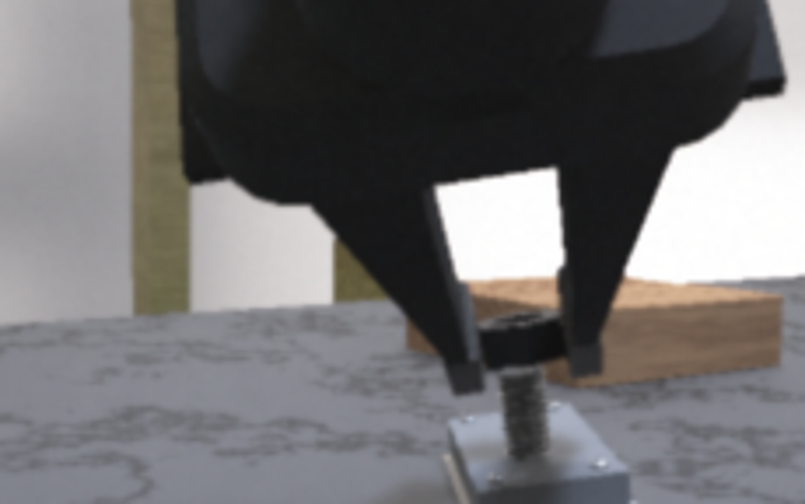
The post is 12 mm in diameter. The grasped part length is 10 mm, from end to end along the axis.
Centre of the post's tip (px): (519, 368)
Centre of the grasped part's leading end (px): (524, 360)
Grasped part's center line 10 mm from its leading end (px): (518, 319)
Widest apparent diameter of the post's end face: 48 px
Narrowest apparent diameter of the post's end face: 9 px
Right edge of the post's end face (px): (543, 365)
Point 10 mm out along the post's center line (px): (515, 326)
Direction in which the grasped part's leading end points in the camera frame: [0.15, 0.98, 0.12]
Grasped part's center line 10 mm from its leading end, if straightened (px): (519, 319)
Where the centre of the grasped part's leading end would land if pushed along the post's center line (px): (525, 367)
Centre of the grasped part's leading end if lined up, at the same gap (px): (518, 361)
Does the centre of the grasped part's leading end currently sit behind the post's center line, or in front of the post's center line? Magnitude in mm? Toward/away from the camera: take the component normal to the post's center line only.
Can't tell exactly from this view: probably between 16 mm in front and 4 mm behind. A closer look or another angle would help.
